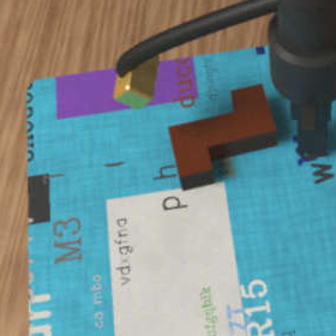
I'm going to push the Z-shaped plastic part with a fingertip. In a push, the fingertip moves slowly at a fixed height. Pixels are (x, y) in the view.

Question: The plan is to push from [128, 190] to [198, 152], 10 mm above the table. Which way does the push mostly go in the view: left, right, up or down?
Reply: right

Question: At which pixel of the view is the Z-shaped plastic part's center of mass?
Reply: [223, 136]

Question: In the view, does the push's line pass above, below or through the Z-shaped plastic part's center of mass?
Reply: Through it

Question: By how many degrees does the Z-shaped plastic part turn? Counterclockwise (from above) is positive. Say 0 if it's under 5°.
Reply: 0
